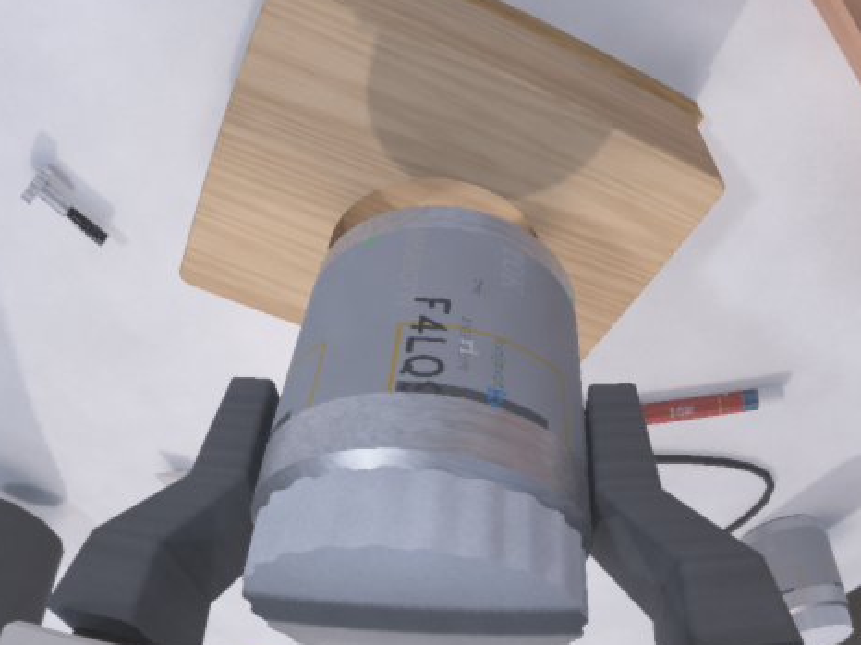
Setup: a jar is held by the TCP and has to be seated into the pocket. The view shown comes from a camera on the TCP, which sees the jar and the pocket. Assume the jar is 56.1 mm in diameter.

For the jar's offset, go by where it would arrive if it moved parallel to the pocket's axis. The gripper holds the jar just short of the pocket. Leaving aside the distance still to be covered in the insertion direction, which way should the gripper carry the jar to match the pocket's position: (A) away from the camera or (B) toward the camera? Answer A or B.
A
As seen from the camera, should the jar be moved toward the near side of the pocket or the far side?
far
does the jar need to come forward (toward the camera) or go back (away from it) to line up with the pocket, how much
back, 17 mm
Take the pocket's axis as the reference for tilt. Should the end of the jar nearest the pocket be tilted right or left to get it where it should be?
left
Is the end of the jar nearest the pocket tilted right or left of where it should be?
right
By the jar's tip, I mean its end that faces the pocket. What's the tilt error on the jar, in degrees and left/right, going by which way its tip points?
2° right
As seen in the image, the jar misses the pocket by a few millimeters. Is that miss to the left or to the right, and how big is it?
To the right, 3 mm
